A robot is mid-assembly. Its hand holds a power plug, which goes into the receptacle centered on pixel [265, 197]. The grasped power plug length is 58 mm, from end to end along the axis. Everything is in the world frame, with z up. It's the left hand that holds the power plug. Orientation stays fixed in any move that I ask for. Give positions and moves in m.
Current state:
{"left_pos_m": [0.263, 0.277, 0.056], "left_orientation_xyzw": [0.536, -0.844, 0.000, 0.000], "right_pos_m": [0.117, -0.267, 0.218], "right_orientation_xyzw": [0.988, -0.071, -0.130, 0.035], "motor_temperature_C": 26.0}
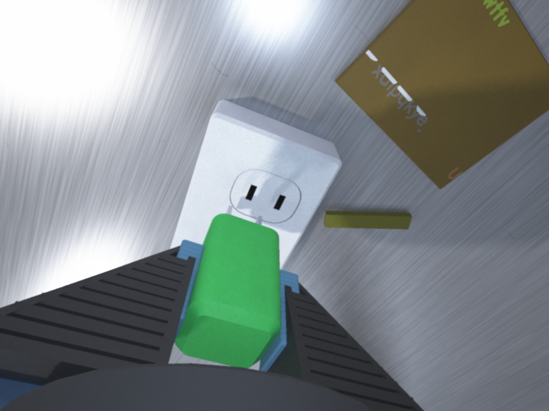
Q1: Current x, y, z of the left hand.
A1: [0.263, 0.277, 0.056]

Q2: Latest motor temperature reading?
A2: 26.0 C
